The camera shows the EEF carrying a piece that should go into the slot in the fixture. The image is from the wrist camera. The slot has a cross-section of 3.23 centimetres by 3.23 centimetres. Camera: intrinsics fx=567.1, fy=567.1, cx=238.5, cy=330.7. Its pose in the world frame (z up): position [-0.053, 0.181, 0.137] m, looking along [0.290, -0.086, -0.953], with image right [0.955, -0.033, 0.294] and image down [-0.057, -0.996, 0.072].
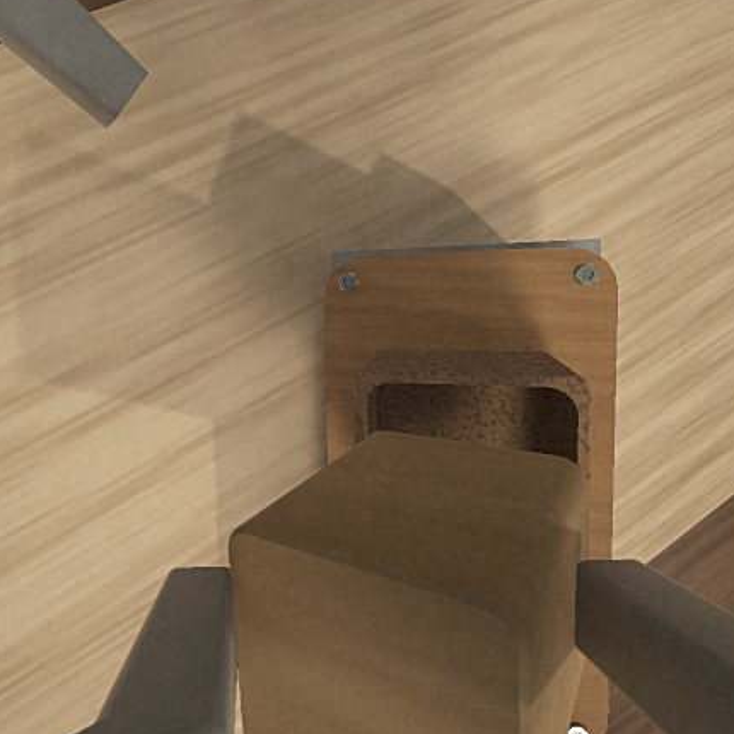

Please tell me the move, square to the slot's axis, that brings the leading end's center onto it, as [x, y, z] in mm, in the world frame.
[0.2, 5.0, 0.1]
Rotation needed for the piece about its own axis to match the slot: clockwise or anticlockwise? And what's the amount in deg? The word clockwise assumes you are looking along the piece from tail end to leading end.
0°
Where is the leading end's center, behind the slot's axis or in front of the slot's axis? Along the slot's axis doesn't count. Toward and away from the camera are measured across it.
behind
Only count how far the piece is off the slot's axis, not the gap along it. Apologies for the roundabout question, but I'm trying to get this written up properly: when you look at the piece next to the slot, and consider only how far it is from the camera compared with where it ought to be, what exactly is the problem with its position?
It's too far from the camera
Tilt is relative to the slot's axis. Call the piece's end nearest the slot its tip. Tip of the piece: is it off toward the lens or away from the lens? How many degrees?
Toward the lens, 2°
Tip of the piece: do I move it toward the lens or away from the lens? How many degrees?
Away from the lens, 2°
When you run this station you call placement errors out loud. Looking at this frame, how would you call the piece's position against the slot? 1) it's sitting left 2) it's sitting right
1
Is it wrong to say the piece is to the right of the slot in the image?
Yes
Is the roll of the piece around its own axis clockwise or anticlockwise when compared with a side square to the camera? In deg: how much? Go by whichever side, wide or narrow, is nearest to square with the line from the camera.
anticlockwise, 28°
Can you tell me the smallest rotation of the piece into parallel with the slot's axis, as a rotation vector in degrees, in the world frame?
[-3, 18, -2]
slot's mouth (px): (465, 481)
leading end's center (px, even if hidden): (466, 540)
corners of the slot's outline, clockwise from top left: (363, 382), (578, 387), (575, 590), (366, 562)
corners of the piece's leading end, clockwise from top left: (370, 430), (584, 462), (580, 670), (376, 599)
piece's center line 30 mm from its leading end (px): (381, 666)
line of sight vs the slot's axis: 19°
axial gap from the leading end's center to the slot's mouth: 11.1 mm
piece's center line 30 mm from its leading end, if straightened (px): (480, 675)
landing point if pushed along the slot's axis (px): (463, 511)
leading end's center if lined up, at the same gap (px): (468, 507)
